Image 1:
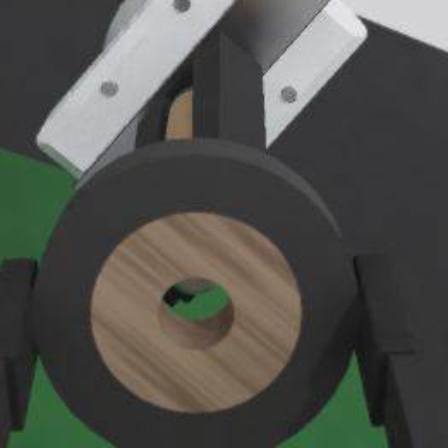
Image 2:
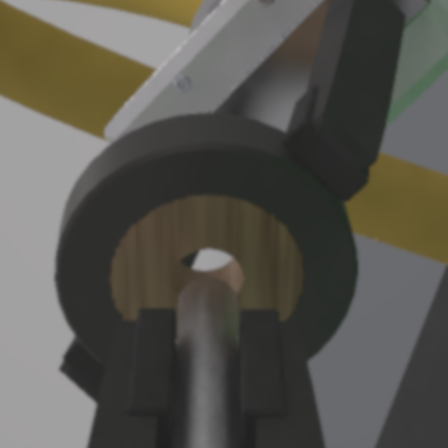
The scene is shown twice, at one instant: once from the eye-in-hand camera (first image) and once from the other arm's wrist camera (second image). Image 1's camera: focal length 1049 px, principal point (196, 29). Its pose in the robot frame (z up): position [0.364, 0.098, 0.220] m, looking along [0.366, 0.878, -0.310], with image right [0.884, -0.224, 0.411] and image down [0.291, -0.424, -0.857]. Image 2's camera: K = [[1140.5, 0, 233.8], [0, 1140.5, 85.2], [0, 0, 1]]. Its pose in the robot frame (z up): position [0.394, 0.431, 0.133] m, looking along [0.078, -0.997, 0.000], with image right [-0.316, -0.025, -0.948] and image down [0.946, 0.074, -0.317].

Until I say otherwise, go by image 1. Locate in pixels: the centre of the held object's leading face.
(195, 285)
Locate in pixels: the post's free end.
(194, 272)
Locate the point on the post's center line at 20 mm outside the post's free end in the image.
(192, 323)
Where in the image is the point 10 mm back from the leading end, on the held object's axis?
(196, 309)
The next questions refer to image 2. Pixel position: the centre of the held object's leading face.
(207, 279)
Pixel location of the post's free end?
(208, 297)
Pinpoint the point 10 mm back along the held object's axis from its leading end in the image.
(205, 247)
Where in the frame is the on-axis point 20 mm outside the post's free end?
(208, 233)
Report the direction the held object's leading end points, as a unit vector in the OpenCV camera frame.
[0.05, 0.43, -0.90]
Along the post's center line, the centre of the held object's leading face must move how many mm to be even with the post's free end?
5.7 mm
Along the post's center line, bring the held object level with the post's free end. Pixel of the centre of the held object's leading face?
(207, 298)
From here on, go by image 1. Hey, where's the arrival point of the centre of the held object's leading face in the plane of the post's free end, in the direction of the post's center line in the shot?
(196, 272)
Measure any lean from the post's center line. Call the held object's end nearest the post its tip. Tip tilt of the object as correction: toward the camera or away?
As correction, the tip should be tilted 2° toward the camera.
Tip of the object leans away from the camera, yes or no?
Yes
